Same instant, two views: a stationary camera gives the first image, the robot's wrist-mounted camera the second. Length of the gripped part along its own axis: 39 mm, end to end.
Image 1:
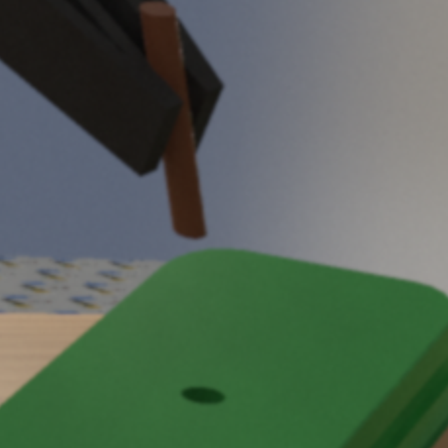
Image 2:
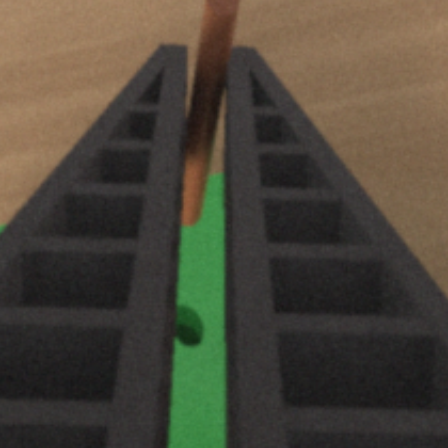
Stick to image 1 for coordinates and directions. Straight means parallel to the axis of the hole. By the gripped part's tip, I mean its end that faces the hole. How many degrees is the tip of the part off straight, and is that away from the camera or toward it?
5°, away from the camera
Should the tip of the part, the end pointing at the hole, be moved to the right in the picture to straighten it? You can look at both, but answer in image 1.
No
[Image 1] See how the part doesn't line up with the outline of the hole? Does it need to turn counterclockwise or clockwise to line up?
counterclockwise
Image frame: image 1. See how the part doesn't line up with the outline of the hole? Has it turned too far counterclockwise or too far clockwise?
clockwise
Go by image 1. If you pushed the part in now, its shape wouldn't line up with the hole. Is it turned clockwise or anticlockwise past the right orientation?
It's turned clockwise past it.
